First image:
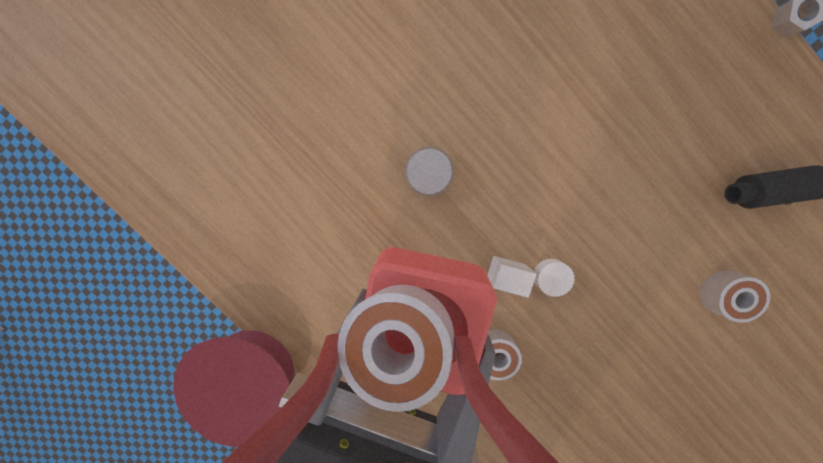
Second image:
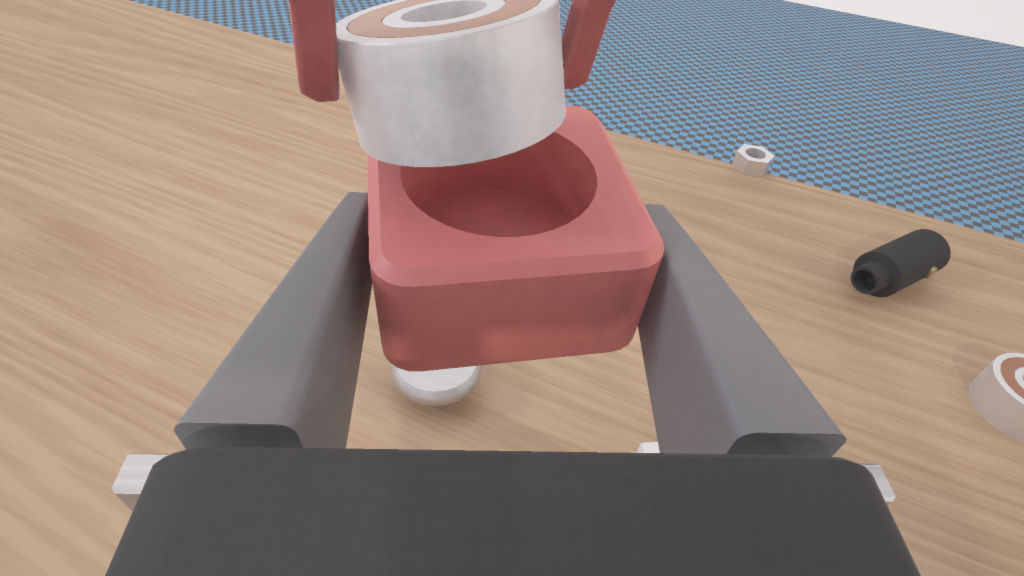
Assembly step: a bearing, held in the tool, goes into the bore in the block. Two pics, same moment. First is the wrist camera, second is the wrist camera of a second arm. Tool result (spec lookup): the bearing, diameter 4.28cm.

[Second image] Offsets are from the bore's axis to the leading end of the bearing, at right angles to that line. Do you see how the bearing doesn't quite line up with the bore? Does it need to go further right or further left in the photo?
It needs to go further right.
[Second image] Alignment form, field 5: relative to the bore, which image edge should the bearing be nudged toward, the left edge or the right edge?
Right edge
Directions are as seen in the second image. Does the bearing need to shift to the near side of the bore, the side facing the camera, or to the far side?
near
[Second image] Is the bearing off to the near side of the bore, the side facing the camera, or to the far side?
far
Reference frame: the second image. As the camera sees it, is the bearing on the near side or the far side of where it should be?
the far side
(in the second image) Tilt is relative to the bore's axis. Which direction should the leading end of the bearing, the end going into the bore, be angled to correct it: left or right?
left
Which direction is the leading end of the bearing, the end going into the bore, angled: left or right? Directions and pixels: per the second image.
right
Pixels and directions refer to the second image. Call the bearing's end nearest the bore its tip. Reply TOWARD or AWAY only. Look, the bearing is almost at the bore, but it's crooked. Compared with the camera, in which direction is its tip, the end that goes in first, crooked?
TOWARD
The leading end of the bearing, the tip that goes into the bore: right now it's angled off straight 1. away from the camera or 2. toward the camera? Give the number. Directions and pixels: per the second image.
2
